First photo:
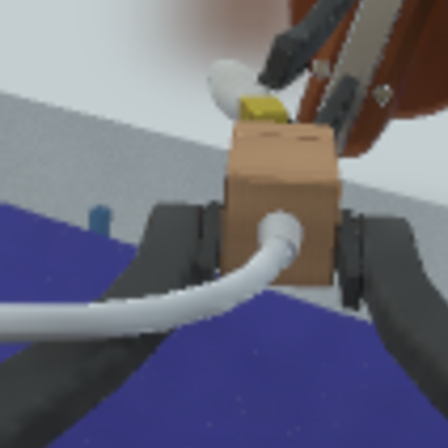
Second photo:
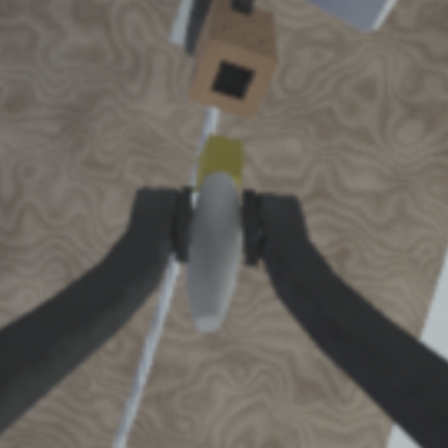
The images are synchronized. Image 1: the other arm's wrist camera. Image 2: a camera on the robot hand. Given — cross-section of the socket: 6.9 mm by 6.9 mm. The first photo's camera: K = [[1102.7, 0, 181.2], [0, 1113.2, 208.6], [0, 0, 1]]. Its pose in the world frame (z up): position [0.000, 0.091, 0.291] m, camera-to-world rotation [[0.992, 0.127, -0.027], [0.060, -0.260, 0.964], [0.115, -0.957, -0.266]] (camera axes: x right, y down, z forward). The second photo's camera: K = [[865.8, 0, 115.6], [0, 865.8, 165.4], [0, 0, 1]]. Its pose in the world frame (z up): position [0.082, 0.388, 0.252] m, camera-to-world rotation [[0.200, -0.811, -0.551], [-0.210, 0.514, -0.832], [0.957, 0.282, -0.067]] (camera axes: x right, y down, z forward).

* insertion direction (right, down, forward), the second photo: [0.13, -0.52, 0.84]
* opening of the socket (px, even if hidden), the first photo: [280, 171]
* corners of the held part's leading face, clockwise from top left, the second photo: [209, 131], [244, 141], [232, 164], [198, 155]
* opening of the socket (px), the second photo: [232, 80]
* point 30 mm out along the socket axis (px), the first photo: [280, 115]
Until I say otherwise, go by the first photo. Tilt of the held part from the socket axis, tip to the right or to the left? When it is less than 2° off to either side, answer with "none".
right
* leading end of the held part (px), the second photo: [220, 148]
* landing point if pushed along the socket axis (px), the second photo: [224, 86]
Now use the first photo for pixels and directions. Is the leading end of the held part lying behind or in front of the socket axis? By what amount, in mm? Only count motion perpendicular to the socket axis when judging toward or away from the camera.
behind, 0.9 mm
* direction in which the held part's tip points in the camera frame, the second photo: [0.14, -0.74, 0.66]
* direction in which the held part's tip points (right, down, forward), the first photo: [0.18, 0.40, -0.90]
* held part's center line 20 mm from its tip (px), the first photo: [240, 92]
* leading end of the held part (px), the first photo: [269, 131]
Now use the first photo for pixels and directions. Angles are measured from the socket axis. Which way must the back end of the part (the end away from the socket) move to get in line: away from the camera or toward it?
Away from the camera
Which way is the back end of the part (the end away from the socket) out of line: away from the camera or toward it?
Toward it
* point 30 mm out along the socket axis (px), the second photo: [229, 162]
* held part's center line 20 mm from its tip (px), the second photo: [213, 243]
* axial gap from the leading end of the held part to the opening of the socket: 23.5 mm
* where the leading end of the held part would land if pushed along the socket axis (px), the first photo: [267, 177]
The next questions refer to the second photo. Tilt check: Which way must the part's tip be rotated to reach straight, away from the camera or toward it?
The tip must be rotated 16° away from the camera.
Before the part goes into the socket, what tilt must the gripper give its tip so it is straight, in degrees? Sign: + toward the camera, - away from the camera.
-16°
